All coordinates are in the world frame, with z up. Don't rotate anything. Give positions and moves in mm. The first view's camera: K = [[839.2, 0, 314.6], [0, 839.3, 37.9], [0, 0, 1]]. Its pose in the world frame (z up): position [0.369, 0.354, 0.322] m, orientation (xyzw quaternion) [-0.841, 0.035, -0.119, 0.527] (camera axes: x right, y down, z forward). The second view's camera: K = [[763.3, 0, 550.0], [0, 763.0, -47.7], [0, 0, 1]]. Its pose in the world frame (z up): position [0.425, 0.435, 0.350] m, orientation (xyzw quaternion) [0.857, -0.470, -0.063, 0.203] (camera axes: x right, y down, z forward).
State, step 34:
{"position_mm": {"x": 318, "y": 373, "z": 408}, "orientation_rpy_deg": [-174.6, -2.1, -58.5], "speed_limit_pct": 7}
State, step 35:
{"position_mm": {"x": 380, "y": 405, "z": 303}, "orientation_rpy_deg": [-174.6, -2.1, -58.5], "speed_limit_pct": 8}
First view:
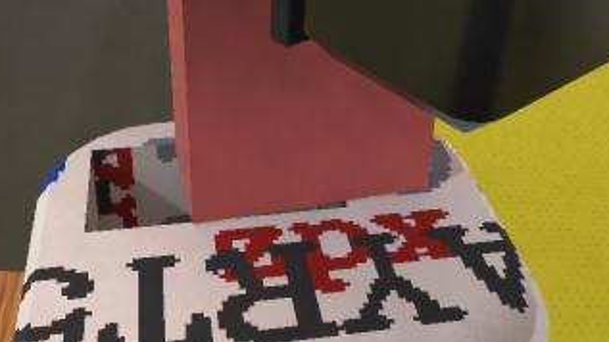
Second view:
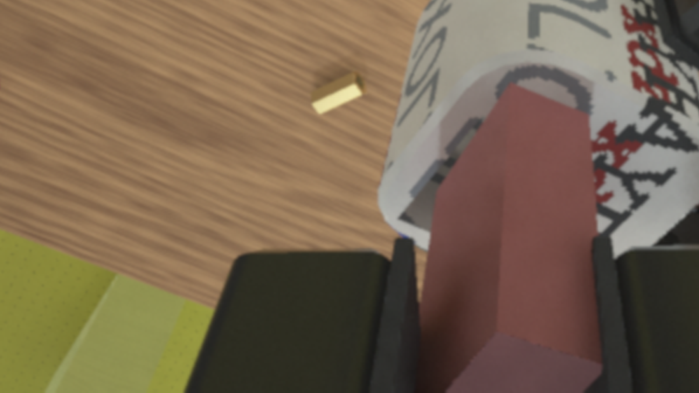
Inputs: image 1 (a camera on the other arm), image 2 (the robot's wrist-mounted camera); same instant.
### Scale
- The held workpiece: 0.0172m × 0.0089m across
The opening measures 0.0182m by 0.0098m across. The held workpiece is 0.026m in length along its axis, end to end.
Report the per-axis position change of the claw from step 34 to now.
{"x": 62, "y": 32, "z": -105}

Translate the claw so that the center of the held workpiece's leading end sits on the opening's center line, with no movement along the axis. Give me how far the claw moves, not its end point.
{"x": -6, "y": 0, "z": -1}

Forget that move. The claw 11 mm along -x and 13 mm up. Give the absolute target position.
{"x": 369, "y": 405, "z": 316}
